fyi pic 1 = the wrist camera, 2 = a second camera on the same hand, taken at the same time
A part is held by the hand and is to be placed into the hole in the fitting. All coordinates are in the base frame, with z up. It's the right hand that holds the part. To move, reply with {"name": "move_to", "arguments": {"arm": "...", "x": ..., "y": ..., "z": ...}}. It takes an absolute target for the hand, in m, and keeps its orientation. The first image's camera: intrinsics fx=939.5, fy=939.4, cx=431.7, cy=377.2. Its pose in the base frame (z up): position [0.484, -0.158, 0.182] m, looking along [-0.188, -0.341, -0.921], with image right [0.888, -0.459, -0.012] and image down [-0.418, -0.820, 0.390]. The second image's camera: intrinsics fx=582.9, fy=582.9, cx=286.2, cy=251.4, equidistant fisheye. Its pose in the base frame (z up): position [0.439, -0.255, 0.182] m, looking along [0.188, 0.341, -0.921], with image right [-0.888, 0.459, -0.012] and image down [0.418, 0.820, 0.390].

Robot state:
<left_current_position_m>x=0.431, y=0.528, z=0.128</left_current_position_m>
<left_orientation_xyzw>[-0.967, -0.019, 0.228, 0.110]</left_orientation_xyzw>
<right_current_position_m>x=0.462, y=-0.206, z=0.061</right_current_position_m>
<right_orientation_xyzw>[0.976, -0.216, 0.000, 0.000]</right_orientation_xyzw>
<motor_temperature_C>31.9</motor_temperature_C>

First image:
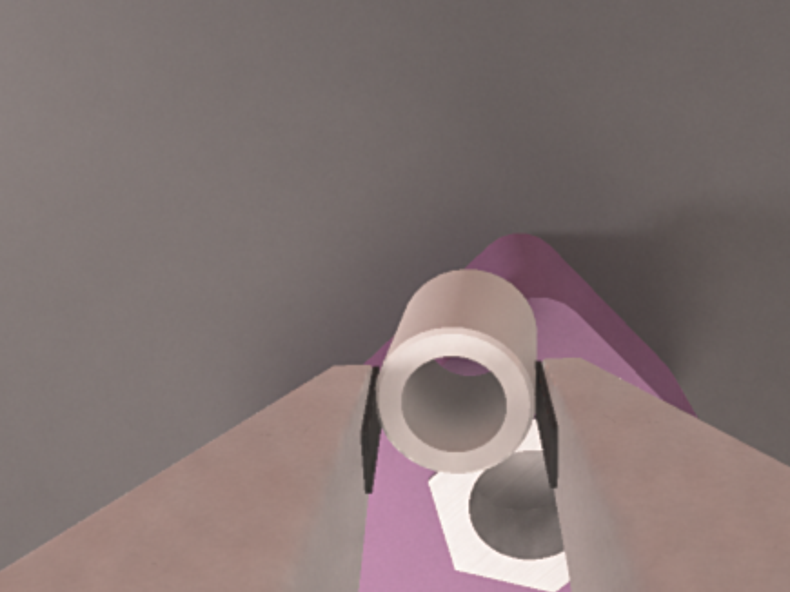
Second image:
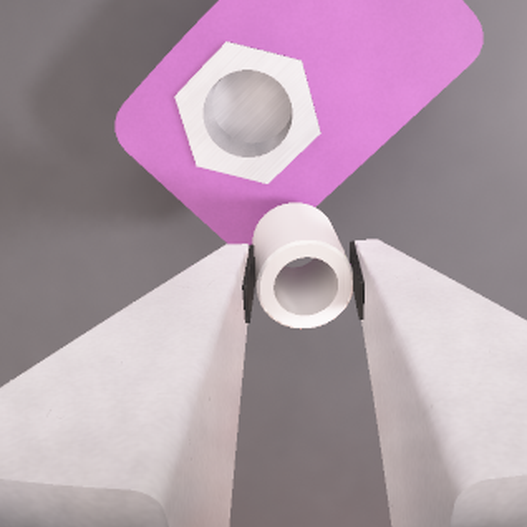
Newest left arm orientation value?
[-0.967, -0.019, 0.228, 0.110]
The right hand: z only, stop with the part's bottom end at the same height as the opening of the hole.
{"name": "move_to", "arguments": {"arm": "right", "x": 0.462, "y": -0.206, "z": 0.058}}
